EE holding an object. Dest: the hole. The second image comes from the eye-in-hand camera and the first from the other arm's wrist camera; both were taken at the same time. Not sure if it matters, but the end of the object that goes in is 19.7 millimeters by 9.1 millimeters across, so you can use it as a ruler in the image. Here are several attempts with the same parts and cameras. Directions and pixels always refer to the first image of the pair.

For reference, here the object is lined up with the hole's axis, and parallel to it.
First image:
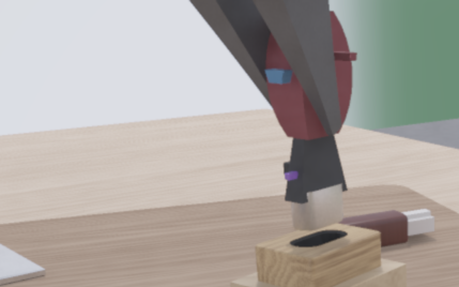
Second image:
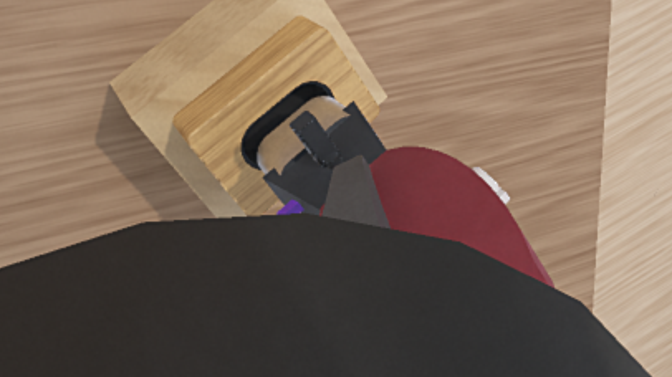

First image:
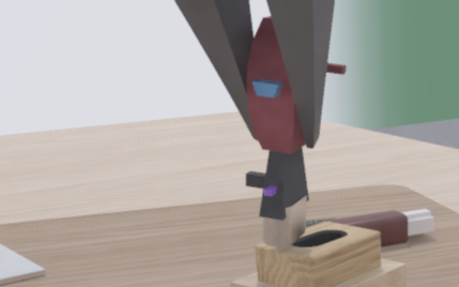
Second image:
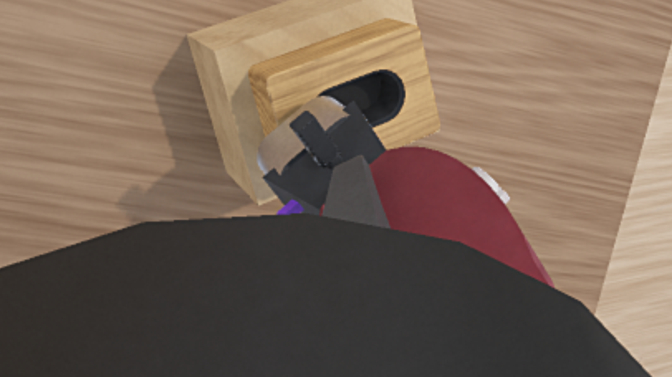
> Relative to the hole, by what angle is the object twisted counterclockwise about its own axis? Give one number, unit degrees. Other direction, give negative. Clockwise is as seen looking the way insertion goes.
+21.1
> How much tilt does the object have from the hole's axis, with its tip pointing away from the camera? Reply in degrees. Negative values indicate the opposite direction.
+4.1
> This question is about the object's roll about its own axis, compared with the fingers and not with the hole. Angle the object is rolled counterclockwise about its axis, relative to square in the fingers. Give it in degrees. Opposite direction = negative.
0.0
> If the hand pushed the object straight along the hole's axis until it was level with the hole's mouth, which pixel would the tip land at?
[285, 249]

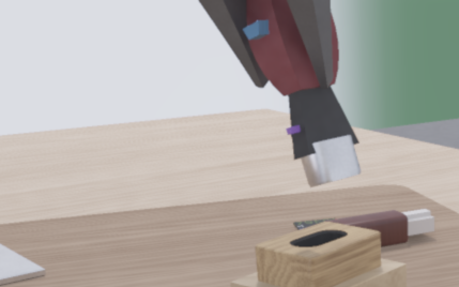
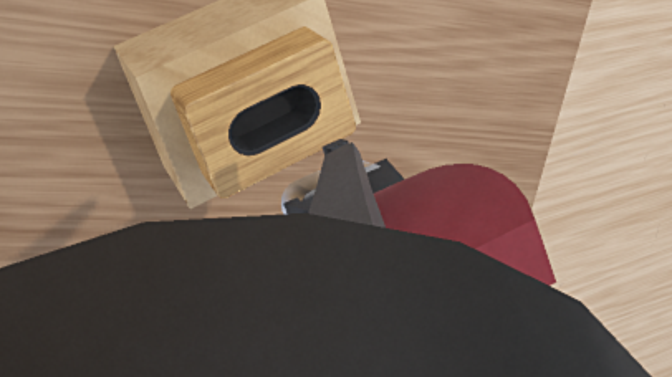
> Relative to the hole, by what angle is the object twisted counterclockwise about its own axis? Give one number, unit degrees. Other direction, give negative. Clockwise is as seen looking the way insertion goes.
-4.0
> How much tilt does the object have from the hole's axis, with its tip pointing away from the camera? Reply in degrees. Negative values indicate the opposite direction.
-12.8
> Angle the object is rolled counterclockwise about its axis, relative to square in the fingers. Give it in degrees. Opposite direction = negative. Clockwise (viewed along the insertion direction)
-20.1
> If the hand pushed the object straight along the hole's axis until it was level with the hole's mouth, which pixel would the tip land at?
[339, 242]

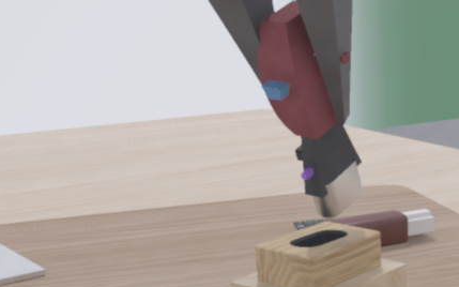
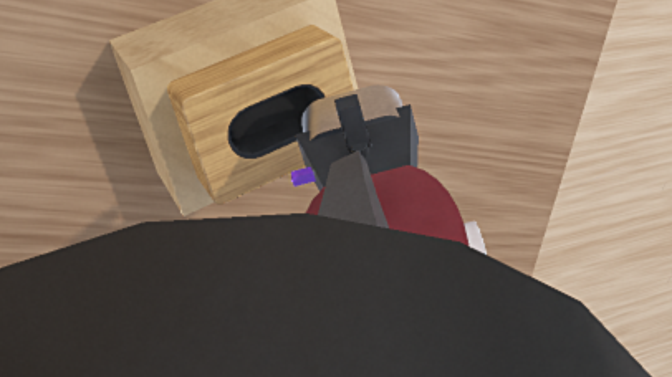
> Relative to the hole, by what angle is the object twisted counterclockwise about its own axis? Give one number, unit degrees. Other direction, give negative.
+1.6
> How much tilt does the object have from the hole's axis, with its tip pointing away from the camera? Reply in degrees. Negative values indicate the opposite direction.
+18.6
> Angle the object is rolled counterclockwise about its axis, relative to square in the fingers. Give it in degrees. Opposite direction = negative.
-15.9
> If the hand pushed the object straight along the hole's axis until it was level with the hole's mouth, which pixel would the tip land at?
[341, 229]
